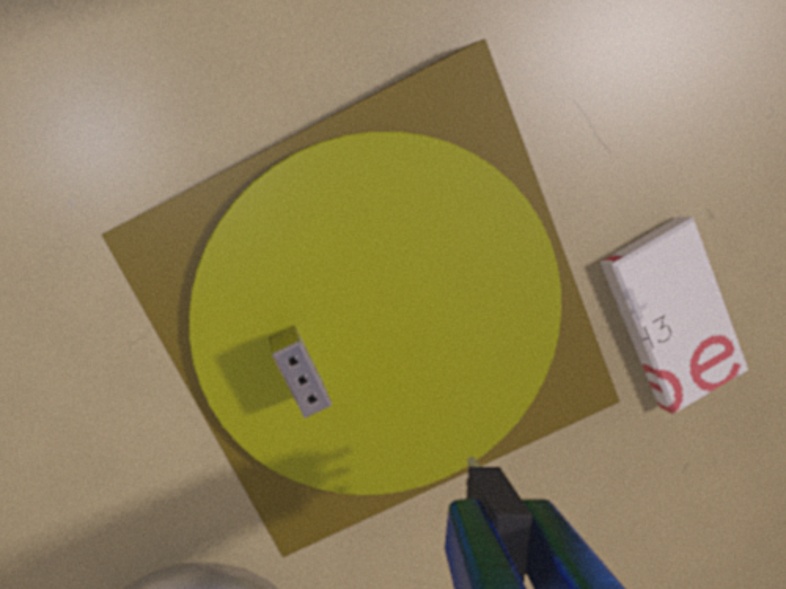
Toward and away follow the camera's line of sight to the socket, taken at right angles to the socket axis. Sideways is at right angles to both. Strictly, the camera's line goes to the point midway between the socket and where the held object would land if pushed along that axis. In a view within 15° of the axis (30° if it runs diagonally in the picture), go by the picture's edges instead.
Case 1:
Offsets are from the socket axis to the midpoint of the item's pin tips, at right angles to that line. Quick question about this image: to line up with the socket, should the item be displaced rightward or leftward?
It should be displaced leftward.
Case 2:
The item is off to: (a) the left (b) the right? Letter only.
b
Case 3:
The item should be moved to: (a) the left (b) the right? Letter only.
a
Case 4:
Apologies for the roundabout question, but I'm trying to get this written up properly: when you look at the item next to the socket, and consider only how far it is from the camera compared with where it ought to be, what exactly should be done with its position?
Move it closer to the camera
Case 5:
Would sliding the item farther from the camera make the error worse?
Yes
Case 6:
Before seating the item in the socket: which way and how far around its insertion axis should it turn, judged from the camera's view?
counterclockwise 26.3°
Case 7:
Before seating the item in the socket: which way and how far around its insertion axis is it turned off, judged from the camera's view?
clockwise 26.3°
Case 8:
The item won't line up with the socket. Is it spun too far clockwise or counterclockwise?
It's spun 26.3° too far clockwise.
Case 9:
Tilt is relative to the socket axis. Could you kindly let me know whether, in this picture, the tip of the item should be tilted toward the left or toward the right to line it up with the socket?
The tip should be tilted toward the left.
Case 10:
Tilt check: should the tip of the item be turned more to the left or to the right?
left
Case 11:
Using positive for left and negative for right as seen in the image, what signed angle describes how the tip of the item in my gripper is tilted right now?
-3.7°
